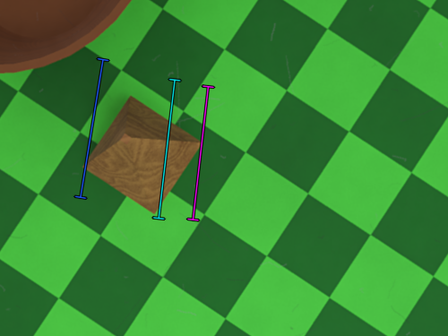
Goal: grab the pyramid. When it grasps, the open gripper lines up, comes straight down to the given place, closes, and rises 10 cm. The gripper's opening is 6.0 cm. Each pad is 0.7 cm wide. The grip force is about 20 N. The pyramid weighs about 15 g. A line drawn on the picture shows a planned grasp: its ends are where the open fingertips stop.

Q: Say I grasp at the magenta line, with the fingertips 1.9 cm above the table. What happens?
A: The fingers miss it, and close on air.
